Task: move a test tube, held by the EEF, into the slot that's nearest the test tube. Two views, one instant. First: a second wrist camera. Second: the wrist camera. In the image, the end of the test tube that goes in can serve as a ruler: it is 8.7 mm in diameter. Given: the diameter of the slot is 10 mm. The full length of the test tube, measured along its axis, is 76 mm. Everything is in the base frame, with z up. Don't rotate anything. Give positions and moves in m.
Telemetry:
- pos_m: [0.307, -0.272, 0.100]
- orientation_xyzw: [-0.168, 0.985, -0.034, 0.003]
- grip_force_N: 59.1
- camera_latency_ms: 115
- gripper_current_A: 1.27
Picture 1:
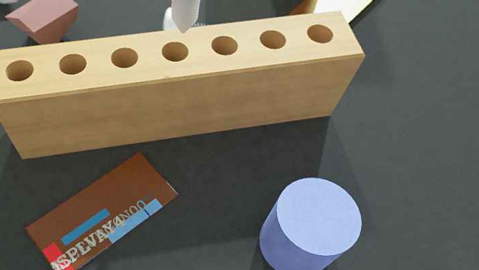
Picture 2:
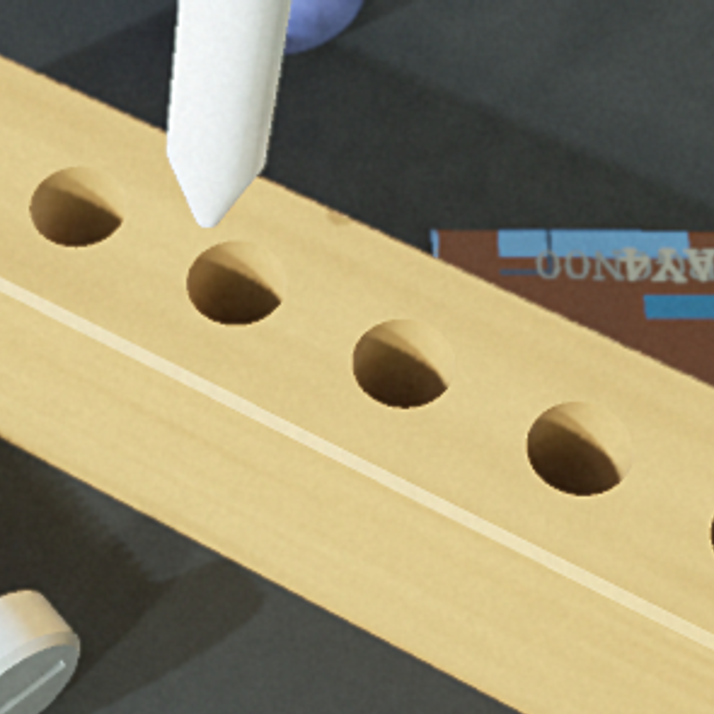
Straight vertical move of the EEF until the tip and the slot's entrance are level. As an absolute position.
[0.307, -0.272, 0.091]
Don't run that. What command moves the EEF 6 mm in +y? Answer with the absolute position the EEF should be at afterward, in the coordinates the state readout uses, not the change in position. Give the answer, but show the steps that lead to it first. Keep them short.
Now at [0.307, -0.272, 0.100]
Move by [0.000, 0.006, 0.000]
x: 0.307 + 0.000 = 0.307
y: -0.272 + 0.006 = -0.266
z: 0.100 + 0.000 = 0.100
Answer: [0.307, -0.266, 0.100]
